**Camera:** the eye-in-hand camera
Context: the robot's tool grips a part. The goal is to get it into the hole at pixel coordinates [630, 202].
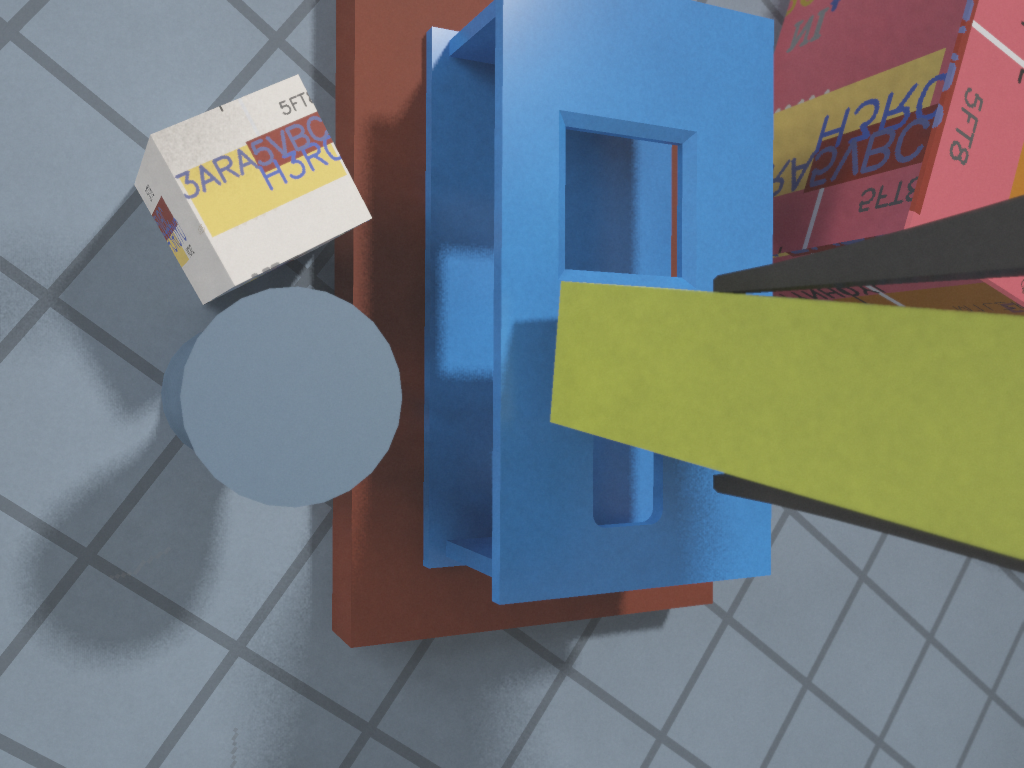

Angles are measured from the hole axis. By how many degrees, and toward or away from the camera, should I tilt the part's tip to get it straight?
7 degrees, away from the camera.

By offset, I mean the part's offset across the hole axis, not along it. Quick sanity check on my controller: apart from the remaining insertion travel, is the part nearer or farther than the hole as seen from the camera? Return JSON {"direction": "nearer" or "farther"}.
{"direction": "nearer"}

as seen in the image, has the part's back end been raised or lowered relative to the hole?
it's been lowered.

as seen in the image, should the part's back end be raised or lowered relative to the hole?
it should be raised.

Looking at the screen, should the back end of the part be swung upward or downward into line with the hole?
upward

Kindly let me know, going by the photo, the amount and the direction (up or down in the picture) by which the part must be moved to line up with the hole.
Up, 23.1 mm

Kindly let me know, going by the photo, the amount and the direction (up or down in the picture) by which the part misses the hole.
Down, 23.1 mm

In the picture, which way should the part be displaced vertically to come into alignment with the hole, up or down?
Up
